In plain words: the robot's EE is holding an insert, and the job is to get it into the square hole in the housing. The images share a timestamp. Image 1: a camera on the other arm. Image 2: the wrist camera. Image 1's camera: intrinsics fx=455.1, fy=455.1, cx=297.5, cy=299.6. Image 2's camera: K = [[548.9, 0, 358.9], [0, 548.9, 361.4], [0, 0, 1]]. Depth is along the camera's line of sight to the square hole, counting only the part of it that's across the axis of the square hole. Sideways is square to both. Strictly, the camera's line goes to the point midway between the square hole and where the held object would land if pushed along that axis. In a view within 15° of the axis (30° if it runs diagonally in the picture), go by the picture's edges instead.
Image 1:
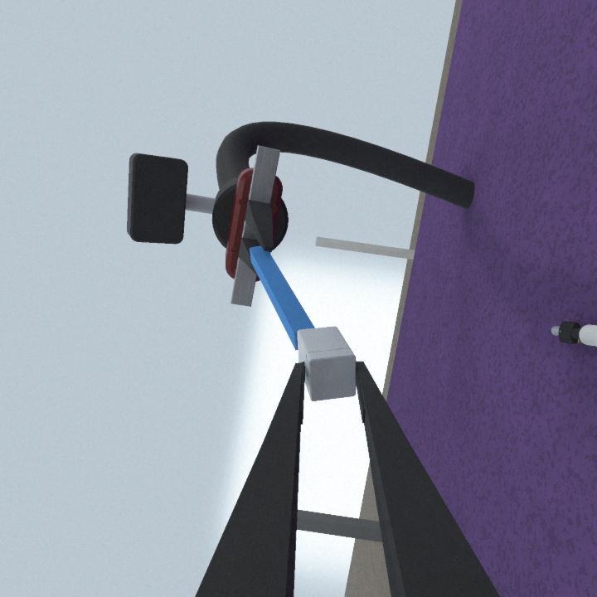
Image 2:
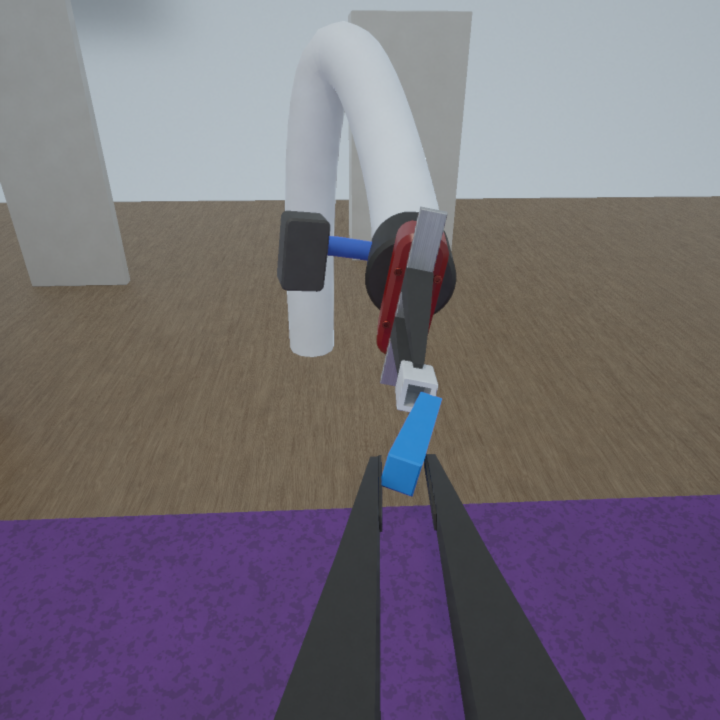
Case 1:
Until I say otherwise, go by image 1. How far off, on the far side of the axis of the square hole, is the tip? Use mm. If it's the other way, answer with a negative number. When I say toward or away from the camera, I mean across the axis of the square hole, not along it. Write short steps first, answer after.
Image 1: tip at [305, 340], square hole at [317, 346]
Image 2: tip at [428, 405], square hole at [417, 397]
Let g be the gap along the axis, d the offset away from image 1's camera, and s the offset to the right in image 1
s ≈ -3.2 mm
In image 1 it looks 4.1 mm out along the axis: 0.46 g - 0.89 d - 0.02 s = 4.1
In image 2 it looks 3.8 mm out along the axis: 0.36 g + 0.62 d + 0.69 s = 3.8
Solving: g = 13.0 mm, d = 2.2 mm
So: 2.2
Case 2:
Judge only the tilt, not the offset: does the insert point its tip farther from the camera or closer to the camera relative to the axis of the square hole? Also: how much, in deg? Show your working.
Tip at [305, 340]
50 mm back along its center line: [273, 281]
If it were straight, that would be at [288, 298]
The difference has a component of 22.8 px closer to the camera
At about 1.98 px/mm, that's 22.8 / 1.98 = 11.5 mm
Its back end leans asin(11.5 / 50) = 13° that way, so its tip points farther from the camera
So: 13° farther
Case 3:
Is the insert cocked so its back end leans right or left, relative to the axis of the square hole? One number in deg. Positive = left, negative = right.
3
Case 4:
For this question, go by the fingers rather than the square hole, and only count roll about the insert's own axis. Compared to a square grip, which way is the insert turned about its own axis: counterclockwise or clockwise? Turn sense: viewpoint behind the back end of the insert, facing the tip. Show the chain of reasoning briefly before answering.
Across its tip, its midline runs from [296, 342] to [314, 337]
Square in the fingers, that would run from [296, 339] to [314, 340]
So it's rolled about 19° clockwise
So: clockwise
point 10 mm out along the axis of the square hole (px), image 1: [312, 335]
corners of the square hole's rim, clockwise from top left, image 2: [408, 383], [431, 388], [426, 410], [403, 405]
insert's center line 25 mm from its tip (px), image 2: [422, 419]
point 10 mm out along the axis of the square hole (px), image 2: [419, 406]
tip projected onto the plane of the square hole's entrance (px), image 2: [425, 393]
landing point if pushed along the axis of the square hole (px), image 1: [311, 354]
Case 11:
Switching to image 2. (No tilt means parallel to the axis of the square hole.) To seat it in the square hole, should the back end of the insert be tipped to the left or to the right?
right
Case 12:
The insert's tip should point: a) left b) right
a
